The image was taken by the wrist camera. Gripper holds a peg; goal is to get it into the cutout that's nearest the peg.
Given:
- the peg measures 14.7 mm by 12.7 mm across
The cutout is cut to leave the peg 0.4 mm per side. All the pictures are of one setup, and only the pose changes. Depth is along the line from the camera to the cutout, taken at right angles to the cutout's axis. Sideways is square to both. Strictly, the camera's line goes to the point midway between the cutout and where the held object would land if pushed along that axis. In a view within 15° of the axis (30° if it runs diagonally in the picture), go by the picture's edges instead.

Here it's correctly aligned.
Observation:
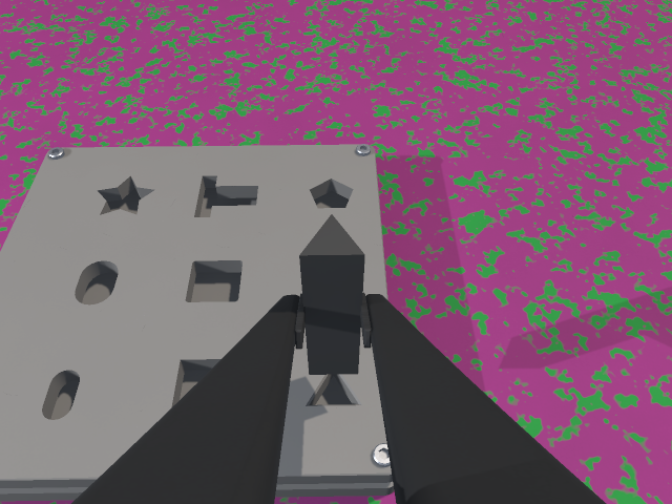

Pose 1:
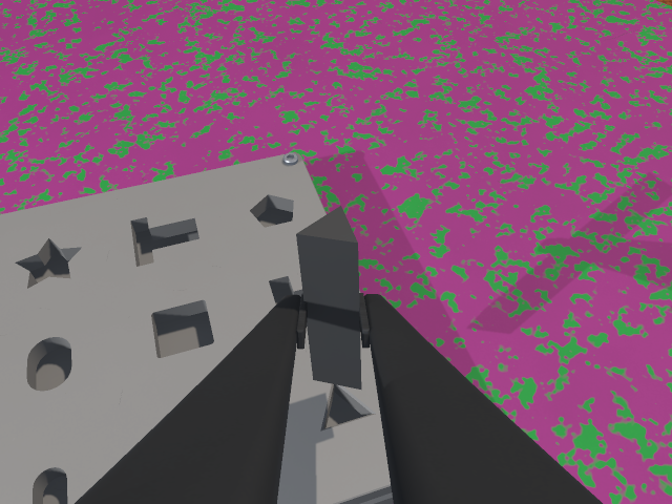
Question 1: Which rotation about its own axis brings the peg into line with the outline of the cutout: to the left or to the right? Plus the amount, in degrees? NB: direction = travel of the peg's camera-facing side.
right, 33.2°

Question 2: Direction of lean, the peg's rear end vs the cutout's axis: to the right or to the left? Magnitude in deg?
left, 2.5°
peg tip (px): [340, 373]
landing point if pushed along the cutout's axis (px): [340, 400]
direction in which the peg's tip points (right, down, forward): [0.04, 0.75, 0.66]

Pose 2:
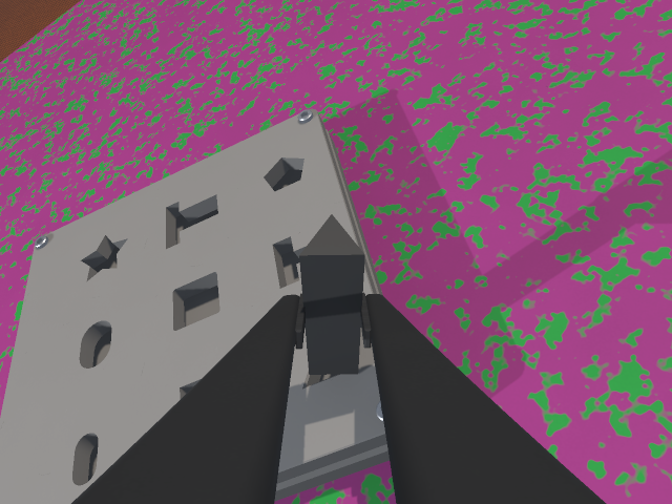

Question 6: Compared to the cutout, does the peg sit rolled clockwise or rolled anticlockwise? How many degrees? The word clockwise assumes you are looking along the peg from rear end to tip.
clockwise, 11.0°

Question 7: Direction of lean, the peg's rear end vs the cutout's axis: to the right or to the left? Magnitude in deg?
right, 18.8°
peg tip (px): [333, 361]
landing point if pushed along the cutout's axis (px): [336, 365]
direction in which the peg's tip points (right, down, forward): [0.00, 0.64, 0.77]

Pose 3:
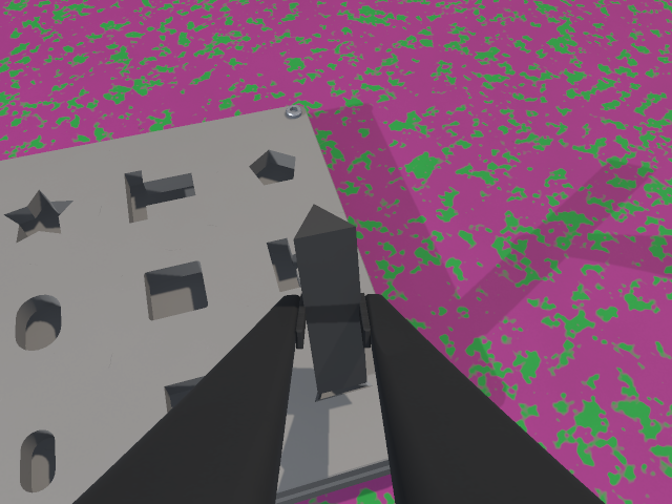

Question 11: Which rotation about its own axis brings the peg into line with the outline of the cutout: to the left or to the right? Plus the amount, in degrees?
right, 2.2°

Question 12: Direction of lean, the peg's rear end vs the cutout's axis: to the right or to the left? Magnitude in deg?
left, 5.5°
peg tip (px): [339, 377]
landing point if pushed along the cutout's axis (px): [339, 387]
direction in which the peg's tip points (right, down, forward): [0.08, 0.78, 0.62]

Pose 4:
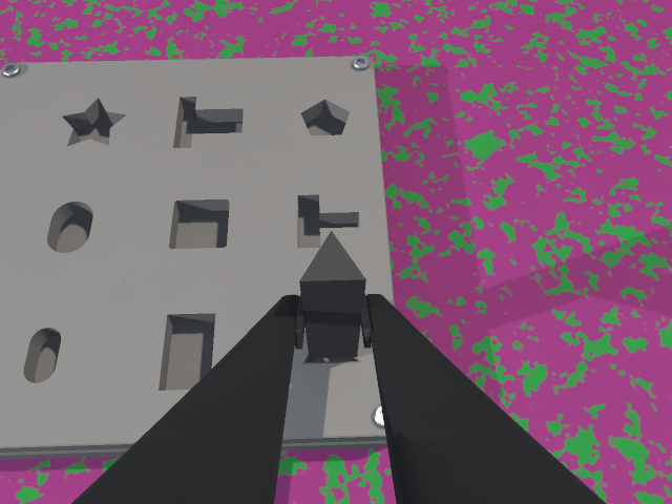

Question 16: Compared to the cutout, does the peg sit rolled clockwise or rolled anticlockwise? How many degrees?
0.0°

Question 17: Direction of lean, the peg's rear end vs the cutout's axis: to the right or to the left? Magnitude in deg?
0.0°
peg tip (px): [332, 344]
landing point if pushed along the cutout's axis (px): [332, 345]
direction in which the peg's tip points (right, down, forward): [0.00, 0.47, 0.88]

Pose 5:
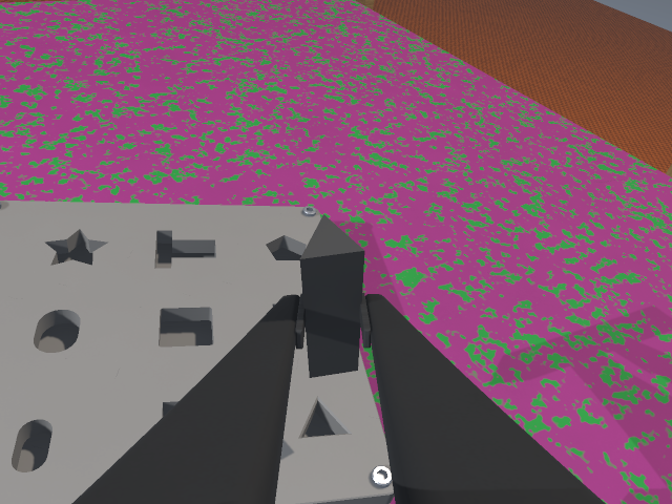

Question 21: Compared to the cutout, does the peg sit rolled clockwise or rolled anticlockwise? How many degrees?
clockwise, 0.8°

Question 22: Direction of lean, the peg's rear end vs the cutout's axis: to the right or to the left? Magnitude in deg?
left, 7.2°
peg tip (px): [331, 361]
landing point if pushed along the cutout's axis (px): [316, 422]
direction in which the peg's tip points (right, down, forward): [0.00, 0.64, 0.77]

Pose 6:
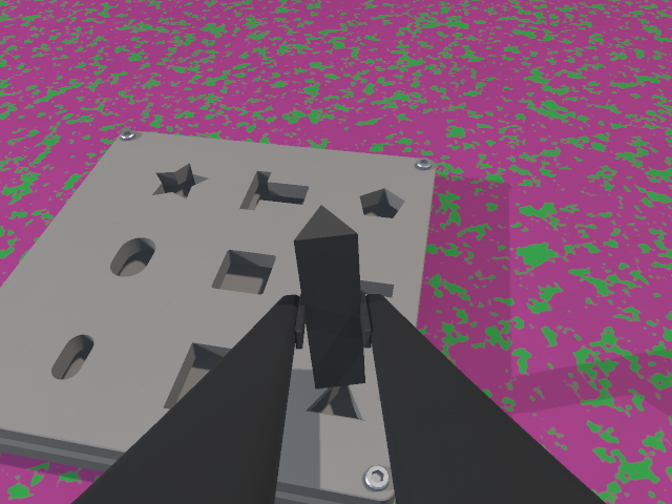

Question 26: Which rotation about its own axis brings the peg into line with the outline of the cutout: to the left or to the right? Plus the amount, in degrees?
left, 17.1°

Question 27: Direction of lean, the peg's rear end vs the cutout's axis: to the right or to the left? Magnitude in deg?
left, 1.9°
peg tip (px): [338, 374]
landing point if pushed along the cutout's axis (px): [339, 391]
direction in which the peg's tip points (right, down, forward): [0.07, 0.76, 0.65]

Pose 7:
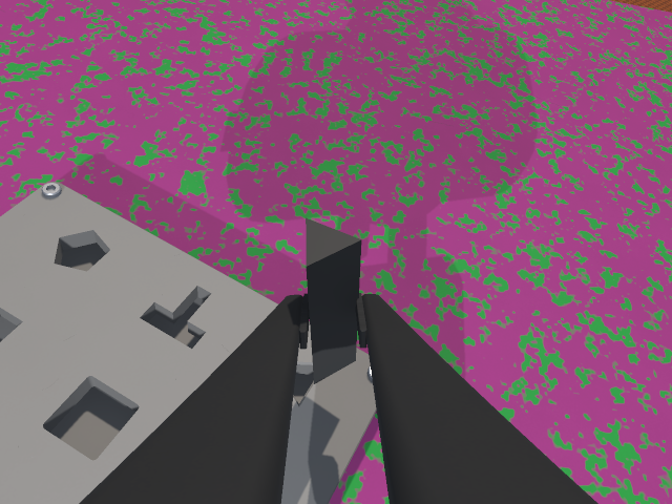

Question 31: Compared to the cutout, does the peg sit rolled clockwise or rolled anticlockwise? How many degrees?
clockwise, 29.9°

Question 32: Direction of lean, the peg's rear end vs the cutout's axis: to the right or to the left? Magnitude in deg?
left, 9.5°
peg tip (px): [327, 361]
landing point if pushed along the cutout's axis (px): [319, 388]
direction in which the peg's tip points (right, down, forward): [0.00, 0.64, 0.77]
